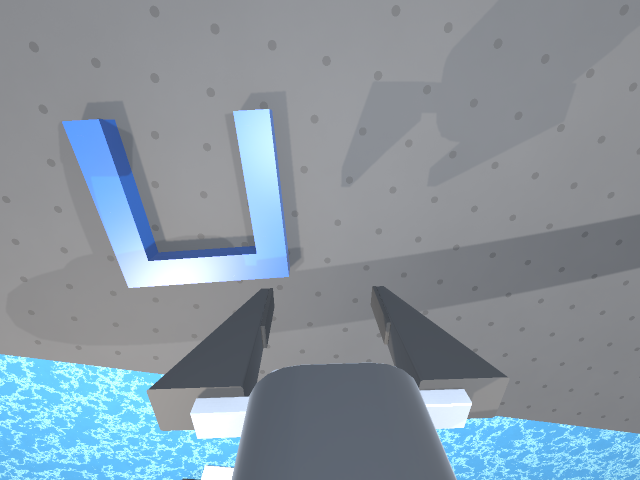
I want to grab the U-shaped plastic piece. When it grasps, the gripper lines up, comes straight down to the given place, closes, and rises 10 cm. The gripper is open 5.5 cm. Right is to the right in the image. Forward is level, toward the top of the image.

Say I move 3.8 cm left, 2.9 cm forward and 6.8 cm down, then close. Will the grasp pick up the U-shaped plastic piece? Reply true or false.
true

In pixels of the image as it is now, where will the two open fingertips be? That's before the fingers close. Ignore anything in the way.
(229, 211) and (304, 211)
